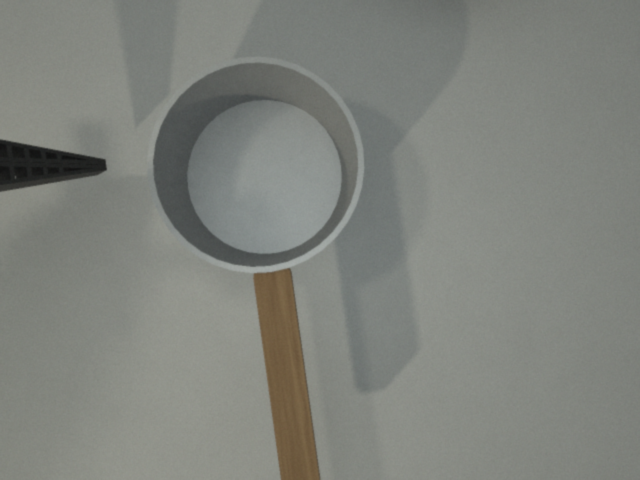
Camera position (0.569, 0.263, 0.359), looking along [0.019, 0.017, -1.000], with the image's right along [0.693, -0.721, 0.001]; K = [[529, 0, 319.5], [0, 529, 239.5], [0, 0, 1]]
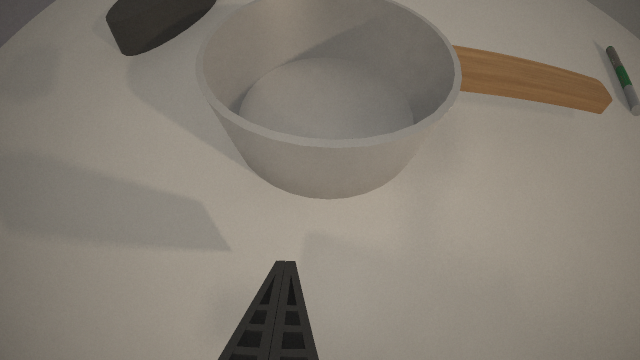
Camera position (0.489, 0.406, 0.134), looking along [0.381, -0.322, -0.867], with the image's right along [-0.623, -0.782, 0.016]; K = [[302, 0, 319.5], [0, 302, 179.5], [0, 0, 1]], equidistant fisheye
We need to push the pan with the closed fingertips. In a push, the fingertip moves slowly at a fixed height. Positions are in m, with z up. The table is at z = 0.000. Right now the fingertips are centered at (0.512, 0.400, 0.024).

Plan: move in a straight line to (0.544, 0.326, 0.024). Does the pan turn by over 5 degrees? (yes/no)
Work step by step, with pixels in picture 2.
The push goes from (286, 278) to (373, 126).
In picture 2, it goes mostly up.
The center of mass is at (347, 90). Projected to the push's height, it's at (348, 85).
The push's line passes right of the center of mass.
Pushing up, right of the center of mass, turns it counterclockwise.
Answer: yes

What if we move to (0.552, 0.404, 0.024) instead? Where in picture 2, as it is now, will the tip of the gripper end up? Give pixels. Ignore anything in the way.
(222, 206)

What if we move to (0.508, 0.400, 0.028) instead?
(293, 286)
